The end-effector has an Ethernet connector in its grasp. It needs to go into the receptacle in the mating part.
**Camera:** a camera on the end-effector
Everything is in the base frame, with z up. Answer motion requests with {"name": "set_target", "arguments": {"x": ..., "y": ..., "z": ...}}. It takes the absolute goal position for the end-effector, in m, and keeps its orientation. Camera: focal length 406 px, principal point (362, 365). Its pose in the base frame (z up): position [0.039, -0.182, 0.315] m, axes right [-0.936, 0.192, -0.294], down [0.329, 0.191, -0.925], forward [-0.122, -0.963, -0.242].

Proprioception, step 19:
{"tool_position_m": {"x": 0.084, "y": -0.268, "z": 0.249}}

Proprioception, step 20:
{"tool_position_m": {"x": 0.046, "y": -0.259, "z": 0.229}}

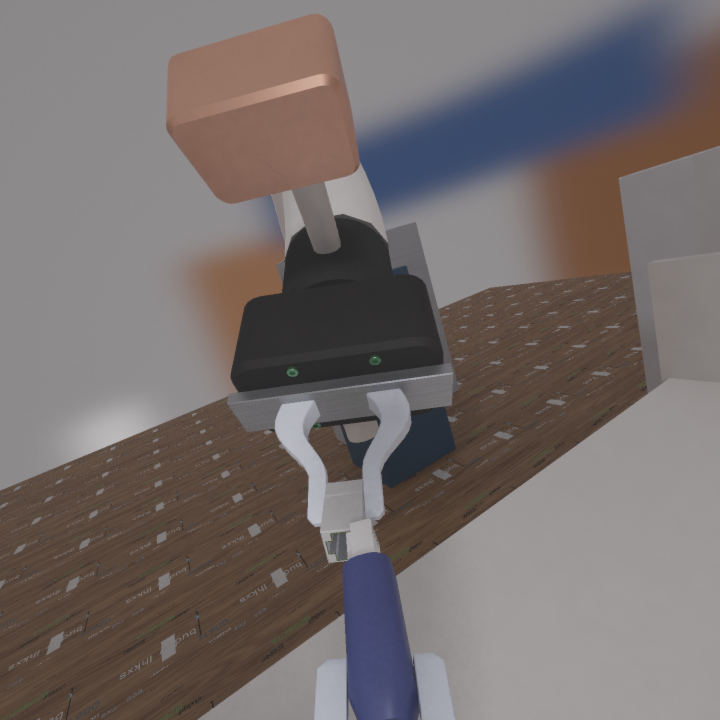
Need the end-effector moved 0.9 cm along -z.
{"name": "set_target", "arguments": {"x": 0.046, "y": -0.259, "z": 0.220}}
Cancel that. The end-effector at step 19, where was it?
{"x": 0.084, "y": -0.268, "z": 0.249}
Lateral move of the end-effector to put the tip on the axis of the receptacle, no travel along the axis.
{"name": "set_target", "arguments": {"x": 0.054, "y": -0.262, "z": 0.225}}
